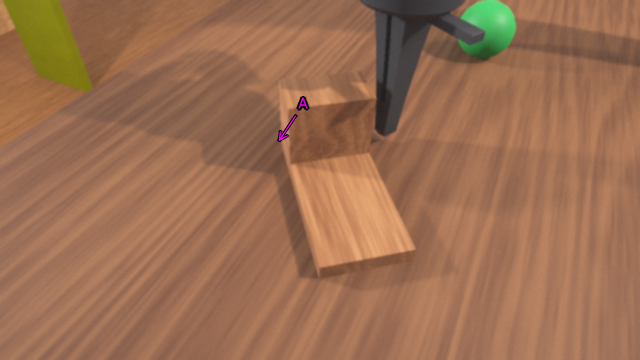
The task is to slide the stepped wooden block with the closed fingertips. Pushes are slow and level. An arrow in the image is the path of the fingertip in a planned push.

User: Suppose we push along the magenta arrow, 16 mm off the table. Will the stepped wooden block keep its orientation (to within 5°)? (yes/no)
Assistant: no
